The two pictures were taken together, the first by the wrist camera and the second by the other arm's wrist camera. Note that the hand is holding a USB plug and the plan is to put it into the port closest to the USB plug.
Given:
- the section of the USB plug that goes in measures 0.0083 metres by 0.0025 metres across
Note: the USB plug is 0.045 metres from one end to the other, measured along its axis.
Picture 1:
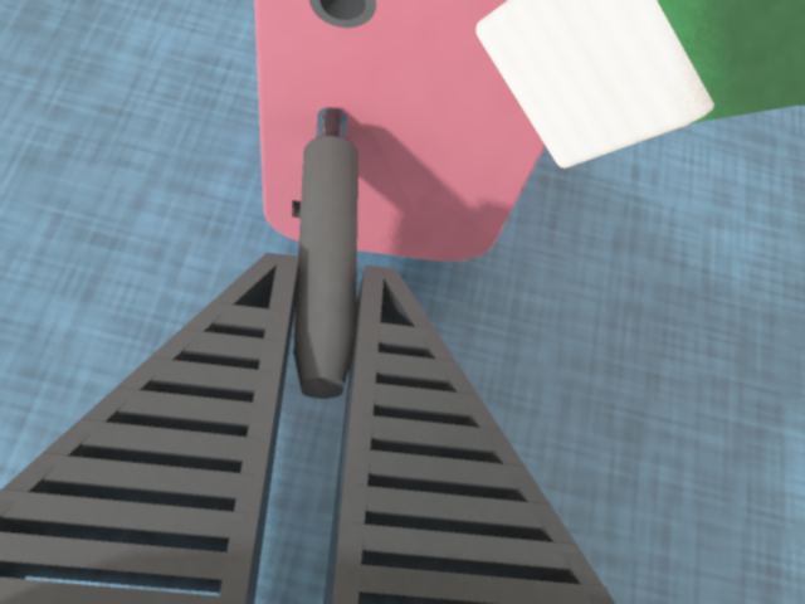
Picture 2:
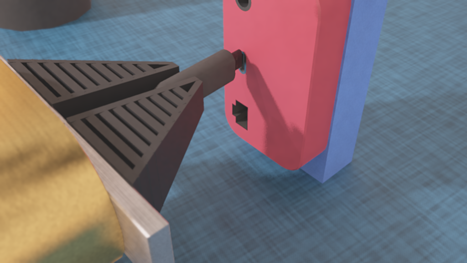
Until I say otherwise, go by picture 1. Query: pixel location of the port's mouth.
(331, 127)
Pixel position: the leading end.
(331, 124)
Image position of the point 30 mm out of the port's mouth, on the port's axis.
(308, 290)
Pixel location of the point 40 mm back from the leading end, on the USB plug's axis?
(323, 357)
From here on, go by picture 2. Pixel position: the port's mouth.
(242, 62)
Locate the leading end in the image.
(240, 58)
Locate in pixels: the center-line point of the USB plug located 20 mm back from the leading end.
(204, 78)
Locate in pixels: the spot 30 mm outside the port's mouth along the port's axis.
(183, 91)
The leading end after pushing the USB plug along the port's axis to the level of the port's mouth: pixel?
(242, 57)
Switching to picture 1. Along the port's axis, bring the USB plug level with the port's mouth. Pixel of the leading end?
(332, 118)
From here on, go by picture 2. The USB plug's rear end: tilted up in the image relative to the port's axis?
No
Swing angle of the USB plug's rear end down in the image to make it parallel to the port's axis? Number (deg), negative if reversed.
-3.2
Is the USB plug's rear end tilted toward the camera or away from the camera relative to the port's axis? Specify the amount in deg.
Toward, 3.5 degrees
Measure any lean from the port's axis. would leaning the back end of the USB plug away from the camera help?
yes
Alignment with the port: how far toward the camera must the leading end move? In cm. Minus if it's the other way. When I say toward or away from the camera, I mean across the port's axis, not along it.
-0.2
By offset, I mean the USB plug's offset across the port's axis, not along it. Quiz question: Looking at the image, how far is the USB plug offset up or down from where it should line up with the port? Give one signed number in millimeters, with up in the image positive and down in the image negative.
+2 mm
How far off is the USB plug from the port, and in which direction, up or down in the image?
2 mm up
